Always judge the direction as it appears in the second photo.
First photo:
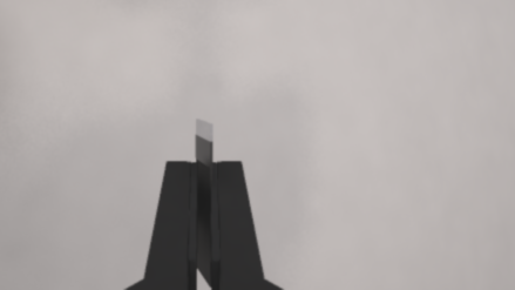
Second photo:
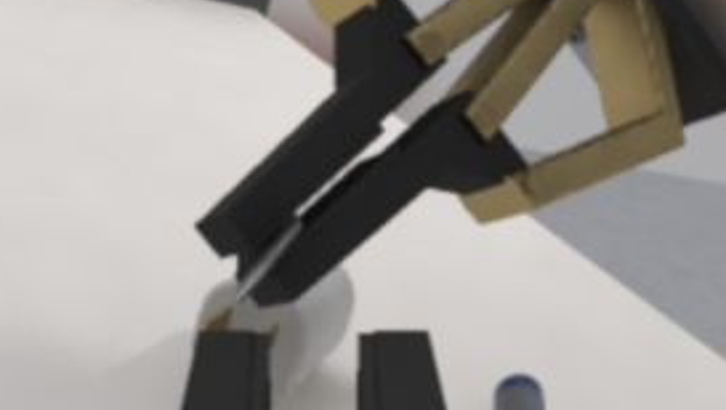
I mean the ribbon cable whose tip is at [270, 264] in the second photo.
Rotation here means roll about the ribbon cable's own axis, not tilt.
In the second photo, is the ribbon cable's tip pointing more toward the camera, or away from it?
Toward

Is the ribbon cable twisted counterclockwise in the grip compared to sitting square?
Yes

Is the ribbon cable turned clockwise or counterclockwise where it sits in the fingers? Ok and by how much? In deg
Counterclockwise, 14°
